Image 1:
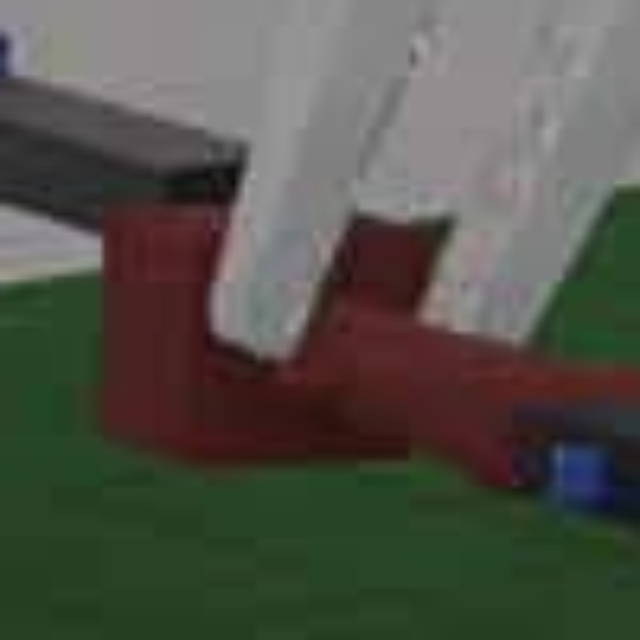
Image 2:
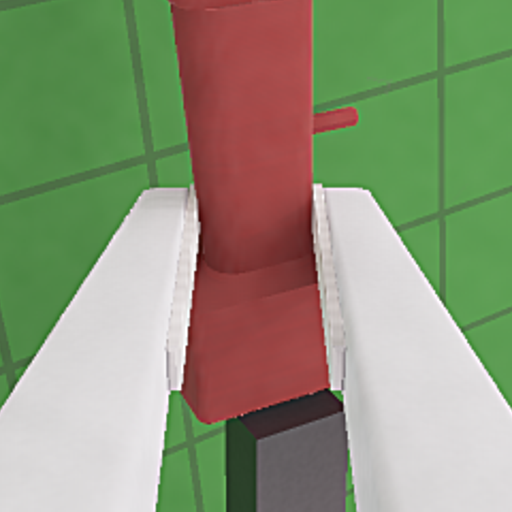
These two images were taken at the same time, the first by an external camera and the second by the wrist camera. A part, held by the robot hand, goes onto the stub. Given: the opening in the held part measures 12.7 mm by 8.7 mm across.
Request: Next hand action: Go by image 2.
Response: Tilt the part's tail end 3 deg to the right, pivoting on its leading end. Turn it 5 deg anticlockwise, as seen from its tail end. Move the part 3 mm to the right and 9 mm nearer to the camera. Then slide it straight on.
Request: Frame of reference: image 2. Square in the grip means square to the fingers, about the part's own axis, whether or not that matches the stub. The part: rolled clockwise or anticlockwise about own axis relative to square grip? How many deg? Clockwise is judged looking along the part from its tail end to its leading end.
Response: 23 deg anticlockwise
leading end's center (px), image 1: [212, 317]
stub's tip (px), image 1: [227, 206]
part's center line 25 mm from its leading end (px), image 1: [387, 372]
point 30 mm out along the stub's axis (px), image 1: [419, 266]
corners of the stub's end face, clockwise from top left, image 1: [165, 168], [286, 153], [288, 244], [168, 259]
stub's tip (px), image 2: [286, 406]
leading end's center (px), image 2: [265, 355]
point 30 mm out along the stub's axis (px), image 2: [290, 156]
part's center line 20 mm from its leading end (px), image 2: [255, 204]
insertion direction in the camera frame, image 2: [0.00, 0.92, 0.40]
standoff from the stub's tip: 1 mm
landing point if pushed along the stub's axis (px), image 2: [265, 361]
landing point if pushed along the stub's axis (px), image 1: [207, 316]
